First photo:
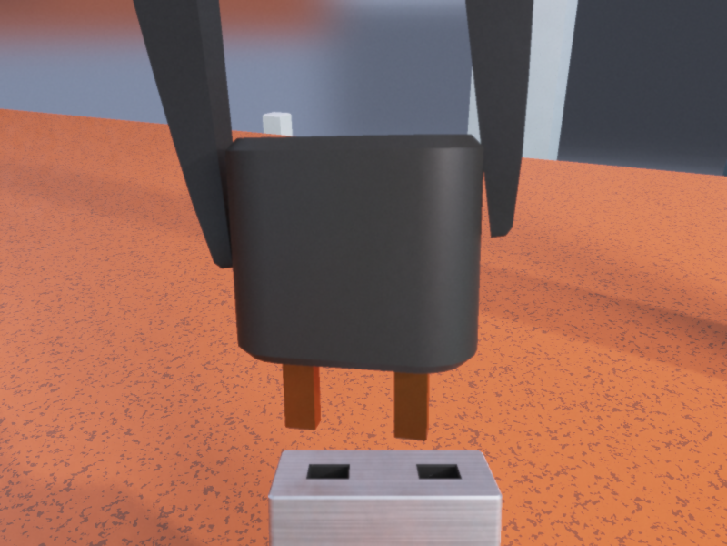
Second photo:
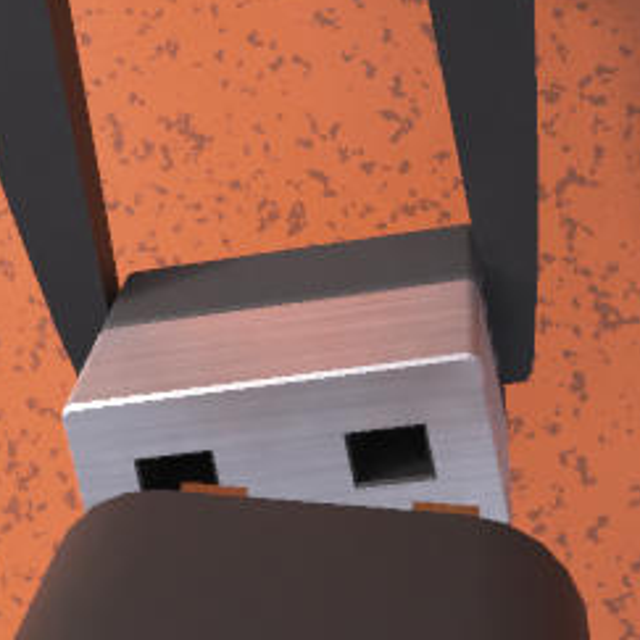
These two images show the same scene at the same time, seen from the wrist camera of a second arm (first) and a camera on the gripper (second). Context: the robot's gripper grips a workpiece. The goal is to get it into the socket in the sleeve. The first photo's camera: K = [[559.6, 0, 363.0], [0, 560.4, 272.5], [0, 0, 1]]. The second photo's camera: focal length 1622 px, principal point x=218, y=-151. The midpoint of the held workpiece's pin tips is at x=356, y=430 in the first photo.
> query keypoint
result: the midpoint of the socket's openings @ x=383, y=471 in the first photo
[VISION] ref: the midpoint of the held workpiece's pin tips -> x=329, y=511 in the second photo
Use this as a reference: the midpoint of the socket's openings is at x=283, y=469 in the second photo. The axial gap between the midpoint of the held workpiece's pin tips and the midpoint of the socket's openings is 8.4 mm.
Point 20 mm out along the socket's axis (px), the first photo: x=383, y=374
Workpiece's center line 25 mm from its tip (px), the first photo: x=354, y=309
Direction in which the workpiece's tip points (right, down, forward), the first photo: [0.01, 0.98, 0.22]
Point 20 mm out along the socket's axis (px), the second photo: x=259, y=589
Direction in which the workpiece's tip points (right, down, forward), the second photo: [0.15, -0.09, 0.99]
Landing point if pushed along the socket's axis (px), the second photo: x=335, y=464
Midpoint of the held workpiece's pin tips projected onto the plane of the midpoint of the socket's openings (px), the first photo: x=356, y=470

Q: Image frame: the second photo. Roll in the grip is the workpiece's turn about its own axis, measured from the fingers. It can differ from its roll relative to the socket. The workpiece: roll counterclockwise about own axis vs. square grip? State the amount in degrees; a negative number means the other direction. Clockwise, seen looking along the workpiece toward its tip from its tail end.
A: 0

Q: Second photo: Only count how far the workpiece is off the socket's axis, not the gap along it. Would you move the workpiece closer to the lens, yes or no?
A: No

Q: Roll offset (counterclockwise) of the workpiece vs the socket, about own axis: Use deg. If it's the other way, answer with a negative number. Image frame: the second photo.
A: -12

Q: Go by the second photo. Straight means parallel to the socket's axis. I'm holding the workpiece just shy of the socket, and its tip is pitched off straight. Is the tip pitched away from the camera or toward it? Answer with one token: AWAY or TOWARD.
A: AWAY

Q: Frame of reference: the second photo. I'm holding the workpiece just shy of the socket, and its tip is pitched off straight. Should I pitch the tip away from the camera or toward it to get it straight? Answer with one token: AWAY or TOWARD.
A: TOWARD

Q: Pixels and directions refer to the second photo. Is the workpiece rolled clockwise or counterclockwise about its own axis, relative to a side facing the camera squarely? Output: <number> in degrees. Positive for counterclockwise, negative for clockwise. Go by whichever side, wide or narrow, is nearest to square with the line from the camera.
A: +8
